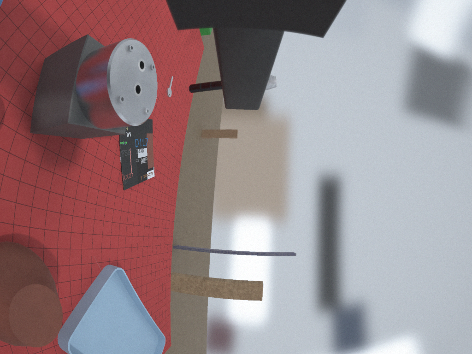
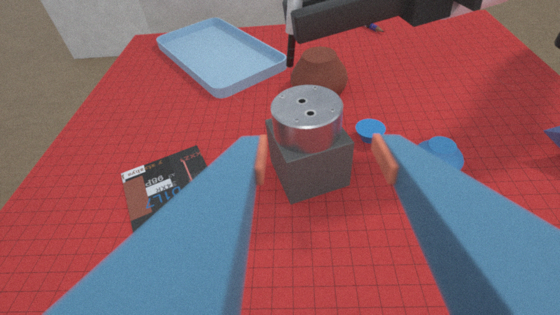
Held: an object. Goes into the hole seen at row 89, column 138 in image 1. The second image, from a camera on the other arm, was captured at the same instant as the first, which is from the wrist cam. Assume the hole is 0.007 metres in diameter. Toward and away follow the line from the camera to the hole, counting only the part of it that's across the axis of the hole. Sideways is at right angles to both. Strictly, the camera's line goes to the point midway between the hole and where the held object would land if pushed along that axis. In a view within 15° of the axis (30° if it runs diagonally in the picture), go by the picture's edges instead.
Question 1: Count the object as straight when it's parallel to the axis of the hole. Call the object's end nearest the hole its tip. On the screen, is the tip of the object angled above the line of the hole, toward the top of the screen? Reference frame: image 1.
No
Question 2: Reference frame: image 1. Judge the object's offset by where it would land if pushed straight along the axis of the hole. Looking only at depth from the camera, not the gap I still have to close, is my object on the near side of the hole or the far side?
It's on the far side.
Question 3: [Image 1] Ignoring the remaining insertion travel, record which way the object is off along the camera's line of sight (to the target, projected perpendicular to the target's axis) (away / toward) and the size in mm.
Away, 8.6 mm
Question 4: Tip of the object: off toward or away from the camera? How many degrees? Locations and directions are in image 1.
Away, 7°
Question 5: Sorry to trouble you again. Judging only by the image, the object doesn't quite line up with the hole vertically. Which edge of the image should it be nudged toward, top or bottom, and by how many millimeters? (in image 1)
Top, 4.5 mm
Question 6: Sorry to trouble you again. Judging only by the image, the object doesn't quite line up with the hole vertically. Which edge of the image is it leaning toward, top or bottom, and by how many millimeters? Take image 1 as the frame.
Bottom, 4.5 mm
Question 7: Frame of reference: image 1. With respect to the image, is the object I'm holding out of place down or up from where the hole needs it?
down
